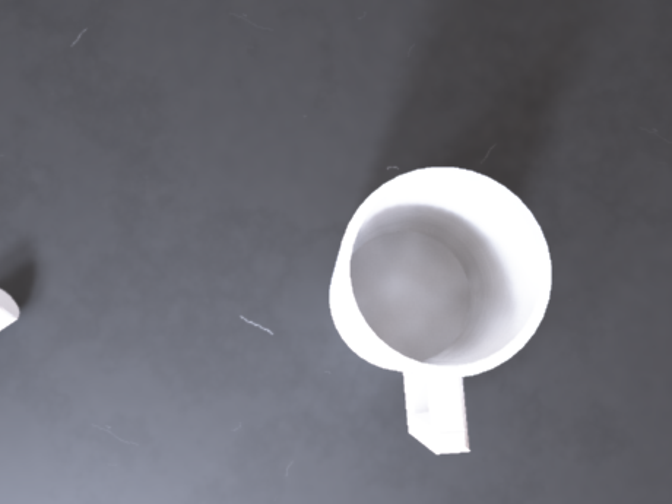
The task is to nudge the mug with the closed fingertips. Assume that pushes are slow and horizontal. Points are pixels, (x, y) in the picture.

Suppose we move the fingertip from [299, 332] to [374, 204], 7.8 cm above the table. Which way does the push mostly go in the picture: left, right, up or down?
up

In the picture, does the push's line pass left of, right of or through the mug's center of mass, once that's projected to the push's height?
Left of it

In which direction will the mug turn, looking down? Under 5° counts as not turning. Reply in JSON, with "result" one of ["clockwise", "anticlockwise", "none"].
{"result": "clockwise"}
